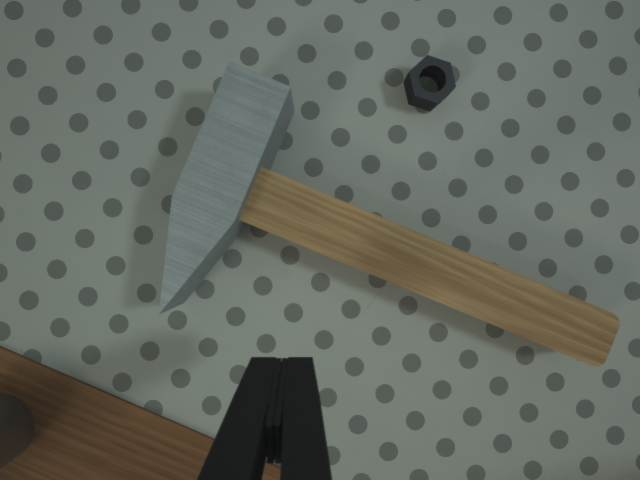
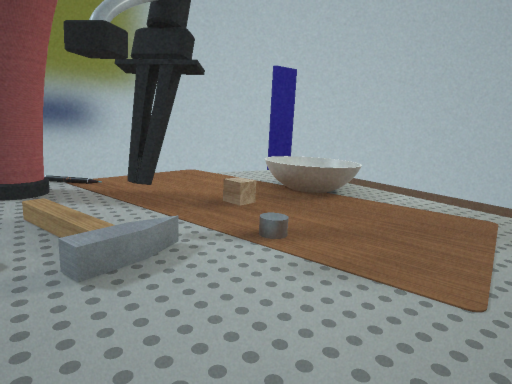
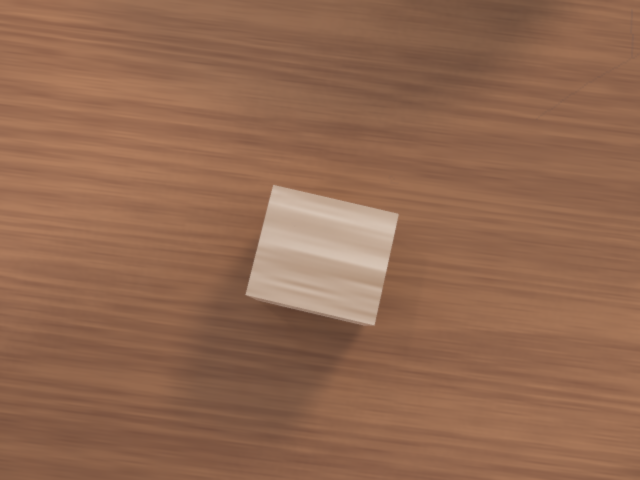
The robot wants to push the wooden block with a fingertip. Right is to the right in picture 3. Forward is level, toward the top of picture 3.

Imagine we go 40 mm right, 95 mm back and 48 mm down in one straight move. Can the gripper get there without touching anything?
No.
